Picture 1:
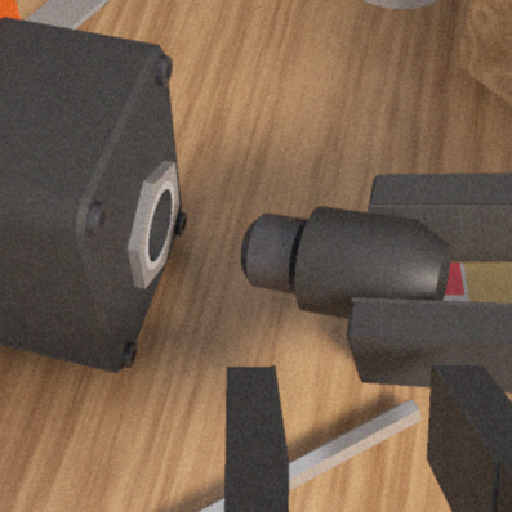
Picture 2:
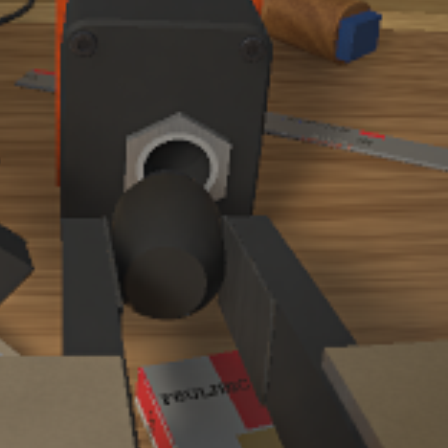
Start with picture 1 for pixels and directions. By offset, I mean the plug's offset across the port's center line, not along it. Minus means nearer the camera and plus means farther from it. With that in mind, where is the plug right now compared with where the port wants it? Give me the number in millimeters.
-6.1 mm
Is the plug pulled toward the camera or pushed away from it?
pulled
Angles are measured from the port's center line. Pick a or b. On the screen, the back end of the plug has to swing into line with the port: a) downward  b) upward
a
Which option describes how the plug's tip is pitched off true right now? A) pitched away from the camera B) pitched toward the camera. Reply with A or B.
A
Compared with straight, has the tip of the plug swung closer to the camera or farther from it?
farther
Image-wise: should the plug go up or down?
Up
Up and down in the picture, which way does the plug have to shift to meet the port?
Up
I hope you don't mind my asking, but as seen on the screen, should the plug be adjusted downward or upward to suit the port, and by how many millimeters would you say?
Upward, 0.6 mm
